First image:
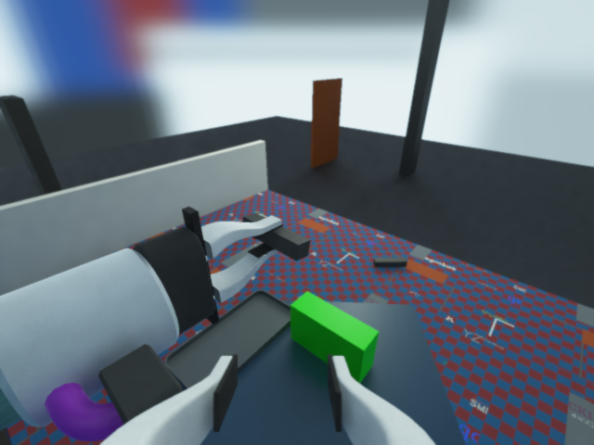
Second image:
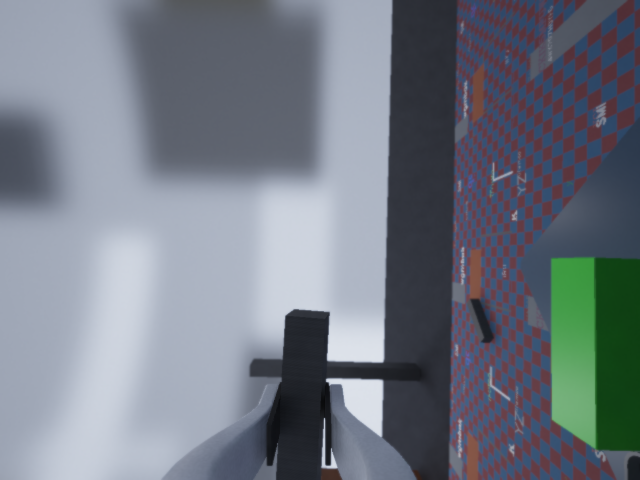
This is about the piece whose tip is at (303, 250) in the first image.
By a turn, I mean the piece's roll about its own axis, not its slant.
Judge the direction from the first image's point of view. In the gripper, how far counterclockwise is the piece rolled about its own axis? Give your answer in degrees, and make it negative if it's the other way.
-8.0
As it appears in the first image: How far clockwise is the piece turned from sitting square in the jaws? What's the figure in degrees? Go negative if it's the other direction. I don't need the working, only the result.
8.0
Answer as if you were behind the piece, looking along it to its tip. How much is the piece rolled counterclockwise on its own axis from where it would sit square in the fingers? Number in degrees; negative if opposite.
8.0
